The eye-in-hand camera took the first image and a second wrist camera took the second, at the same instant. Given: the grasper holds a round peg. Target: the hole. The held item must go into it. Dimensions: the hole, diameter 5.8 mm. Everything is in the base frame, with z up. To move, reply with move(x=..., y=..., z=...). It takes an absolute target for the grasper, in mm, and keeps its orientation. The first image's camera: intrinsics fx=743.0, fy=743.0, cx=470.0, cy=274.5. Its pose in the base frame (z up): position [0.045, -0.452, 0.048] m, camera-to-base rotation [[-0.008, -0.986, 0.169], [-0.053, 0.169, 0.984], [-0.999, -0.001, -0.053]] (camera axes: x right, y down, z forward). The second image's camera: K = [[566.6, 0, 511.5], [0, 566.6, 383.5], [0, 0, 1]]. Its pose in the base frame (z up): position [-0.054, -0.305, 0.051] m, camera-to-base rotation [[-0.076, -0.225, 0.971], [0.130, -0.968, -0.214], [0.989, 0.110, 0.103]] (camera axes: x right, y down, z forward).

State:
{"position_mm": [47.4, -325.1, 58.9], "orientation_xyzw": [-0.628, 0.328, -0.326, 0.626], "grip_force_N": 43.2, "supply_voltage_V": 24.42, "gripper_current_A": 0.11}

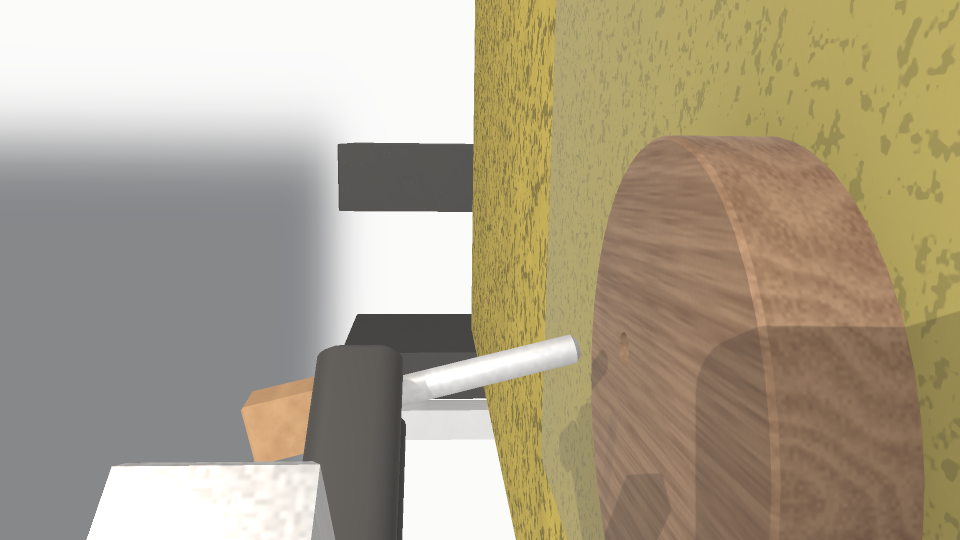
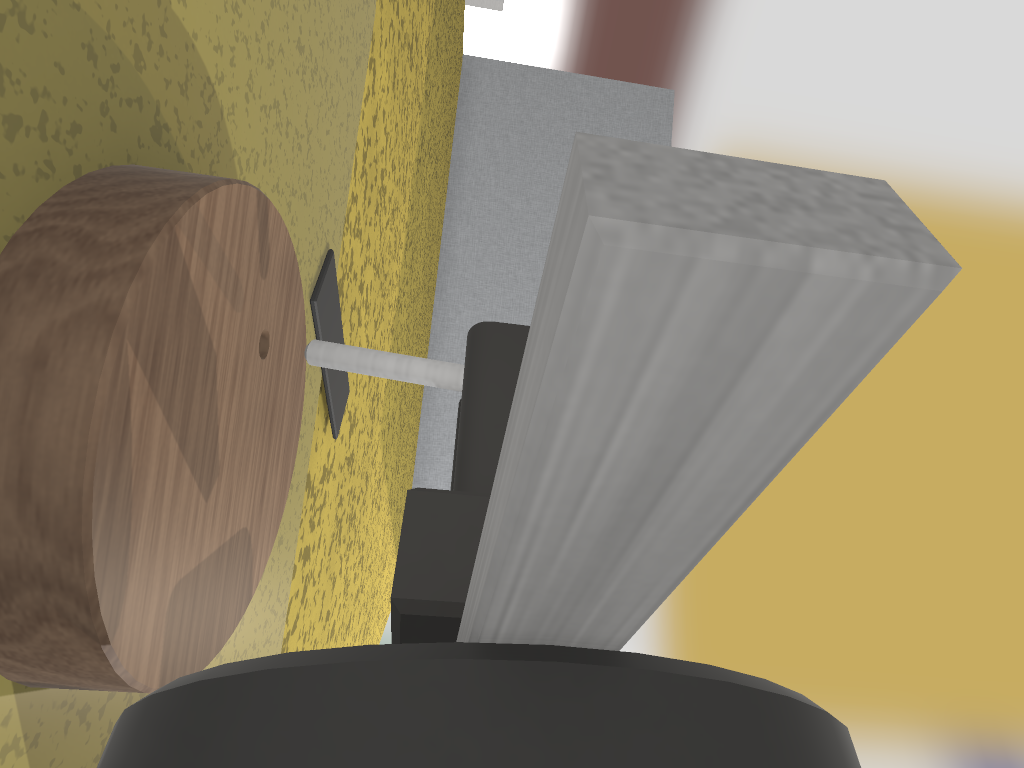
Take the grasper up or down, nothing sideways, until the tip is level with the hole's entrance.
move(x=47.4, y=-325.1, z=50.8)
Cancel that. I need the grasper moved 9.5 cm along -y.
move(x=47.4, y=-420.1, z=58.9)
